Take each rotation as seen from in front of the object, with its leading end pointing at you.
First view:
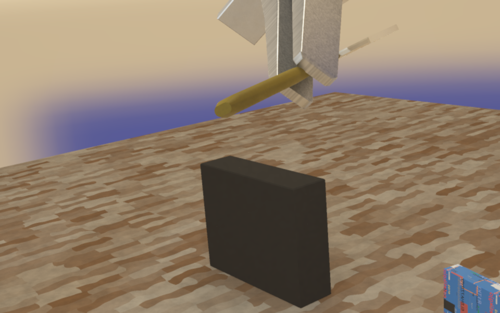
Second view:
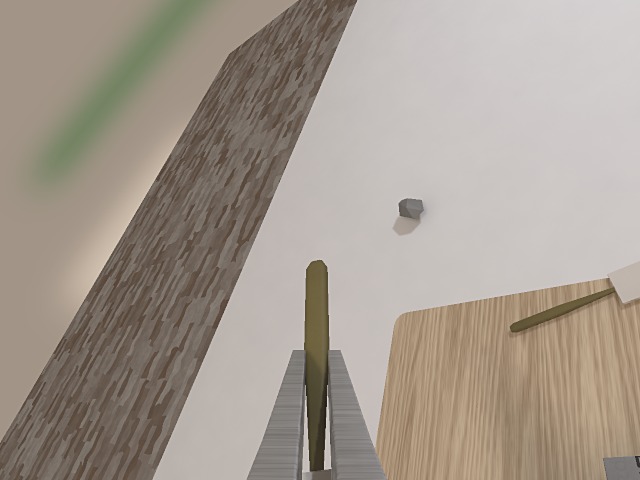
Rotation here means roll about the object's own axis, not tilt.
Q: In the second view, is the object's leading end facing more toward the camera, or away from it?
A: away
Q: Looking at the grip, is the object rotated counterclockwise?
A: no
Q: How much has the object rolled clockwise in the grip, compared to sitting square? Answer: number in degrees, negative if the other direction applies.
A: +18
